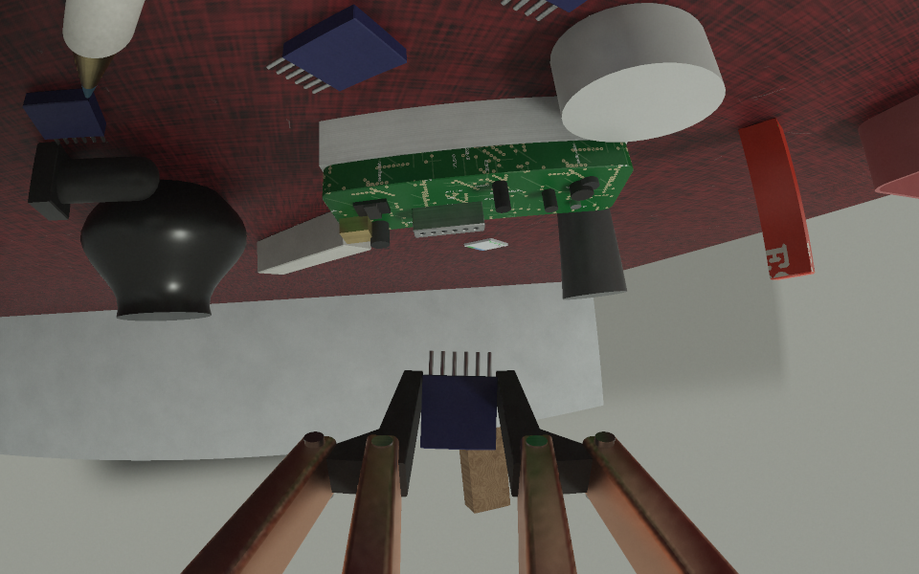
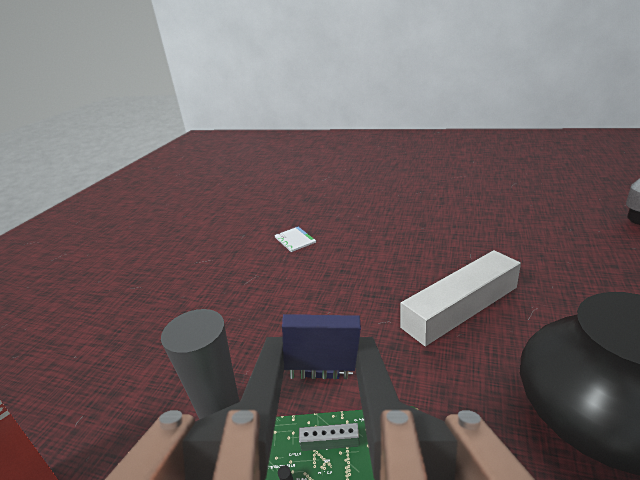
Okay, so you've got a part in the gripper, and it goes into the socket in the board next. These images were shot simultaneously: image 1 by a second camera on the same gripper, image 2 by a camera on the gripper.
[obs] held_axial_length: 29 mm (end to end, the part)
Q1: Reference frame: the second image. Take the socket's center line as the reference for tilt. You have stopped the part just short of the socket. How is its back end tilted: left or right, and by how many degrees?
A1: Right, 6.8°

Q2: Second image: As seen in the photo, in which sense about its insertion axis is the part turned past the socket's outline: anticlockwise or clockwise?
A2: clockwise
